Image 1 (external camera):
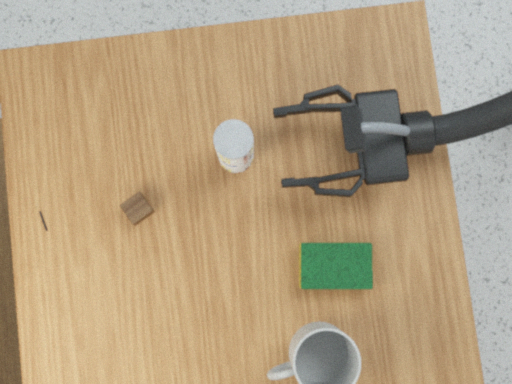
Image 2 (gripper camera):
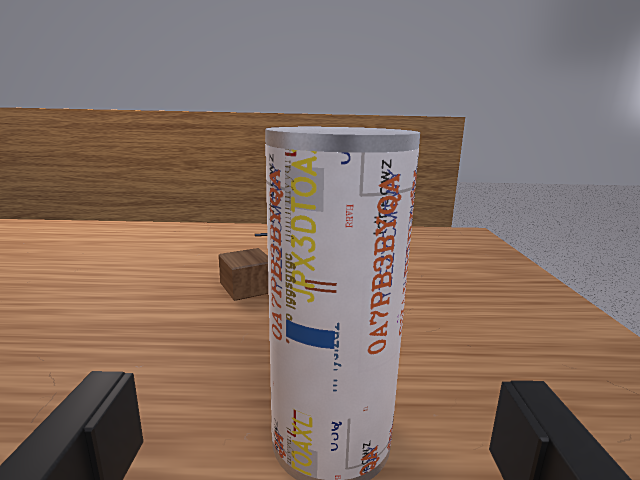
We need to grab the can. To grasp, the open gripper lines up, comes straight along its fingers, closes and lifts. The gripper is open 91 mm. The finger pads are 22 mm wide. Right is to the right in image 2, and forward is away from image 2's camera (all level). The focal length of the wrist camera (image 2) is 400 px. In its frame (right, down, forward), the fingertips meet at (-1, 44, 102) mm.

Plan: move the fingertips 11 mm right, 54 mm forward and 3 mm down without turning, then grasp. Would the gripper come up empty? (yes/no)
no

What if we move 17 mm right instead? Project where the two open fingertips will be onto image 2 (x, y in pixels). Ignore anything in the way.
(206, 408) and (560, 416)

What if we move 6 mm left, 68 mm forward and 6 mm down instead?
(194, 305) and (410, 309)
